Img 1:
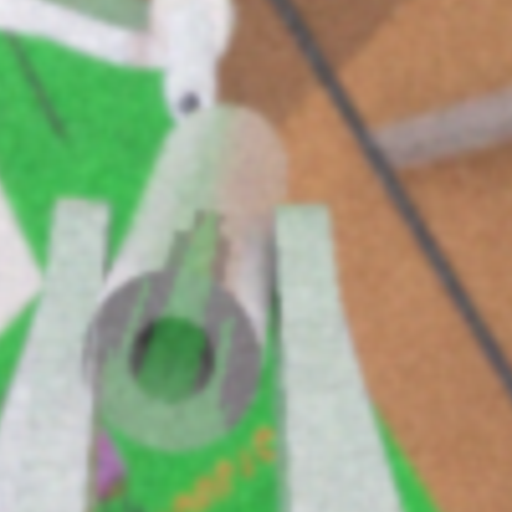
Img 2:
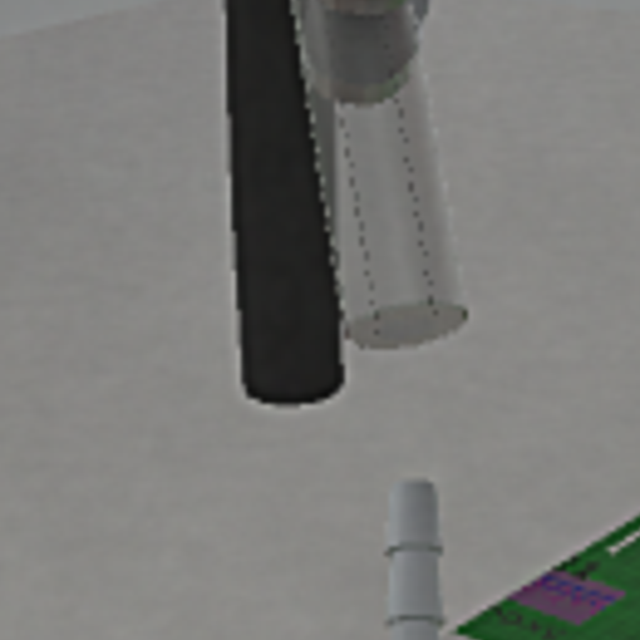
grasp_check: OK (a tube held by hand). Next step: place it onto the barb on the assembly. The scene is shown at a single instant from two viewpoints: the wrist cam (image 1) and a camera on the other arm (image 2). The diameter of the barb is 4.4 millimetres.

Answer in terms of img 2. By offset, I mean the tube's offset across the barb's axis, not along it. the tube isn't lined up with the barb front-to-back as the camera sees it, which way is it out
back, away from the camera
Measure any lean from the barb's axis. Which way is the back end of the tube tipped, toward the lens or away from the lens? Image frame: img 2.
Toward the lens
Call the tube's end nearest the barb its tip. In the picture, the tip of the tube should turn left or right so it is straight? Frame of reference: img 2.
left
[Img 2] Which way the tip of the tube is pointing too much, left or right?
It points too much to the right.
